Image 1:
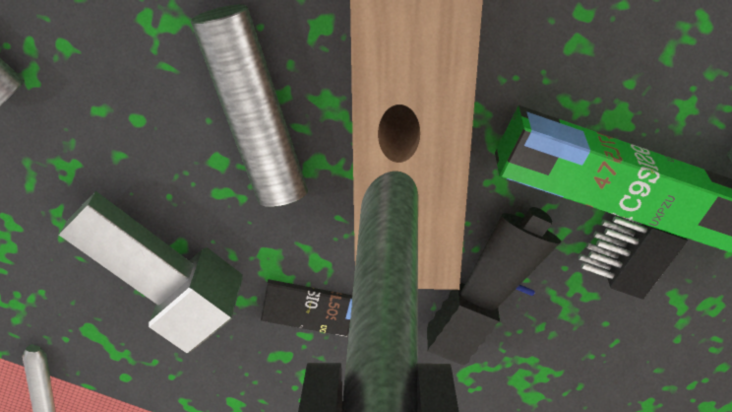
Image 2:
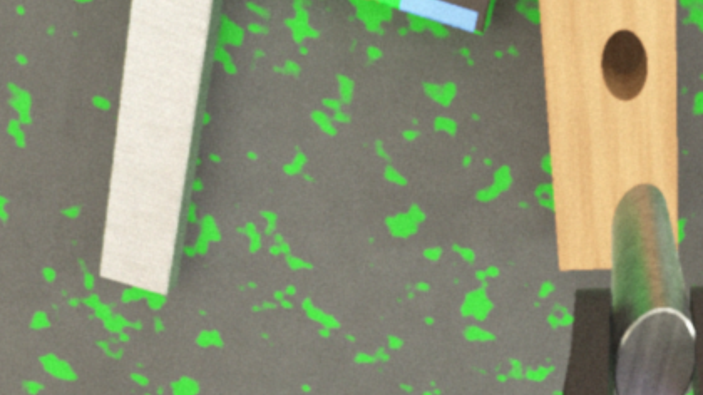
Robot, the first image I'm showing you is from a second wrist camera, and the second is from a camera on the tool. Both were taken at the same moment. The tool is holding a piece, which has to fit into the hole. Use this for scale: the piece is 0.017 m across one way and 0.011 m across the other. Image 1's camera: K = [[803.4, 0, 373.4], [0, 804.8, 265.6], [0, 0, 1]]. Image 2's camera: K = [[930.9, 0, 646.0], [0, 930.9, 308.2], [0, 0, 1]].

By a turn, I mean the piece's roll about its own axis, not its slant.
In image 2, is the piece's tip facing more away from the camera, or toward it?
Away
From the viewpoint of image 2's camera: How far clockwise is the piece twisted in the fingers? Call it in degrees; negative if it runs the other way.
14
